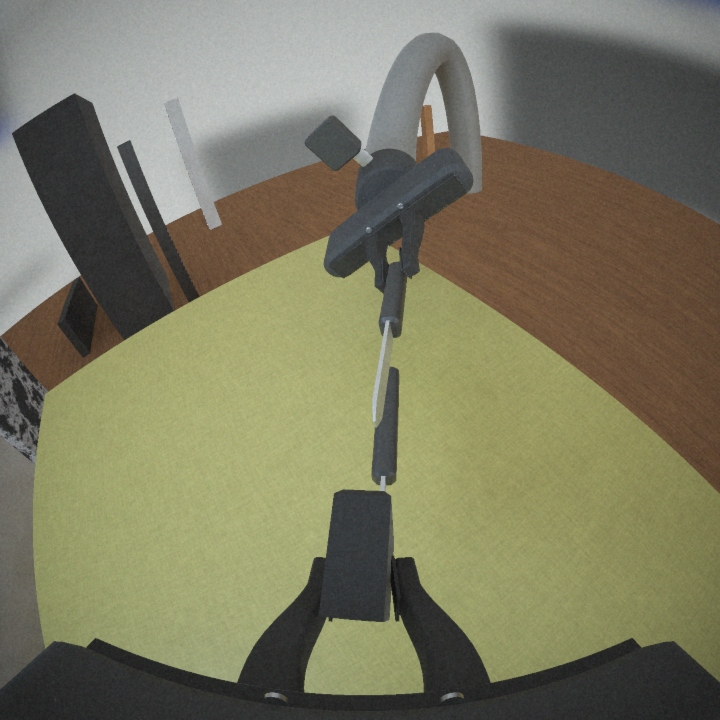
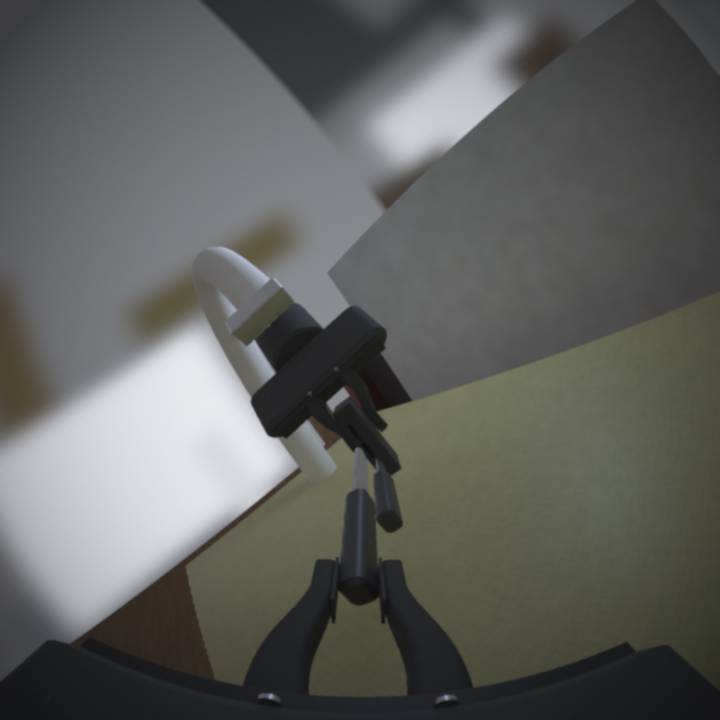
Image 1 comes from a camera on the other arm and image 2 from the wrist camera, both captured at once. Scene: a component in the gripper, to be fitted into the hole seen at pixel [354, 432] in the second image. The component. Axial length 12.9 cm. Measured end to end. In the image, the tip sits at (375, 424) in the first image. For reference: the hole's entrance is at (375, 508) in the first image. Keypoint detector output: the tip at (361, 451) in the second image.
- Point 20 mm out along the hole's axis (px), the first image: (379, 458)
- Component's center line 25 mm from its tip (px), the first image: (381, 380)
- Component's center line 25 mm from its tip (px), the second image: (361, 467)
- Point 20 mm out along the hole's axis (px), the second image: (353, 439)
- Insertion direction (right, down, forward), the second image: [0.00, -0.06, 1.00]
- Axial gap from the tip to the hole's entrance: 38.6 mm
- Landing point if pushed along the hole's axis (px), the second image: (361, 435)
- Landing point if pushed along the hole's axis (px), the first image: (368, 513)

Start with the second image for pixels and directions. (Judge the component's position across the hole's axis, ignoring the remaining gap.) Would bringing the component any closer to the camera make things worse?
No

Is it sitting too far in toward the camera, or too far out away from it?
Too far out away from it

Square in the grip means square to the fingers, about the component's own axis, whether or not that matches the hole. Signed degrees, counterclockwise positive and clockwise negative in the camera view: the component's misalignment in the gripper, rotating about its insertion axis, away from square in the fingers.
30°

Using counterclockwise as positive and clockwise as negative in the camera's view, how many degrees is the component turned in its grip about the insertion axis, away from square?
+30°

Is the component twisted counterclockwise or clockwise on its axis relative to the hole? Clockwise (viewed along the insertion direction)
Clockwise

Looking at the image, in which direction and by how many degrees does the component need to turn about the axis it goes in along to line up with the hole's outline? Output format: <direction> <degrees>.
counterclockwise 8

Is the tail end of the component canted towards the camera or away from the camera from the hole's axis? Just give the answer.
Away

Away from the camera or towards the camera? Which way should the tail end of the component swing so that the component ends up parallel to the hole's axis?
Towards

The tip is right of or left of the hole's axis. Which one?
Right

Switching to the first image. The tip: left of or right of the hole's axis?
Left

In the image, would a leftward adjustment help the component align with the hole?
No

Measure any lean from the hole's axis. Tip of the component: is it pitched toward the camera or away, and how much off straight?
Toward, 4°
